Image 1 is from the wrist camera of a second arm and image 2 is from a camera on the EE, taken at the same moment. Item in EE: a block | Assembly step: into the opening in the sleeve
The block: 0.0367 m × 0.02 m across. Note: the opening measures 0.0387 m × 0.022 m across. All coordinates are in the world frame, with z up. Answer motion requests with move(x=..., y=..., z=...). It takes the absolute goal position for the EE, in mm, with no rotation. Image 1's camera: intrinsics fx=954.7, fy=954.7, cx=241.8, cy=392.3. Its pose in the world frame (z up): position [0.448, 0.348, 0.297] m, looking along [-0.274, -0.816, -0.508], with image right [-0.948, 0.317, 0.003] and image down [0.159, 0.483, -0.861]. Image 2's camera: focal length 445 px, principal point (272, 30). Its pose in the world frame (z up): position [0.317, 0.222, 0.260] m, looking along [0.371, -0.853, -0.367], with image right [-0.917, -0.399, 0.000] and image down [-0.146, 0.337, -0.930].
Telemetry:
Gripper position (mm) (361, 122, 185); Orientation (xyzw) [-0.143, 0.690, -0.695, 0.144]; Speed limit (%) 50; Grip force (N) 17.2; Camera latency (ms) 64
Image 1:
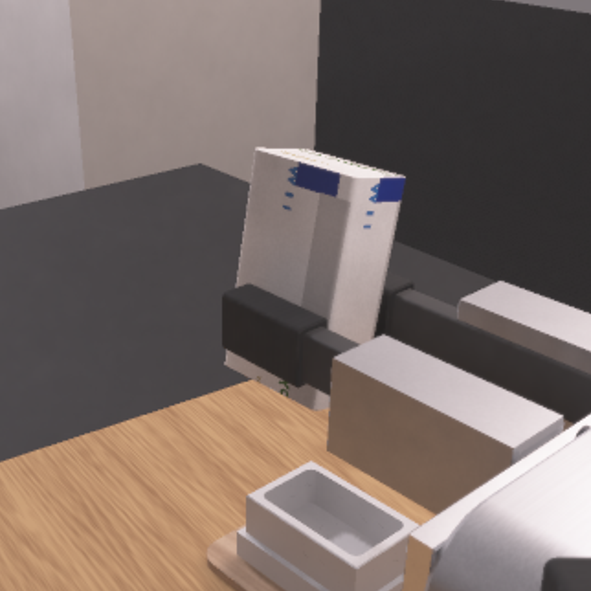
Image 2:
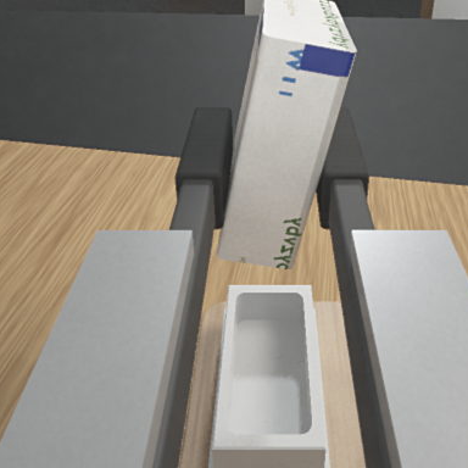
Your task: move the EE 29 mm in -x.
move(x=332, y=122, z=185)
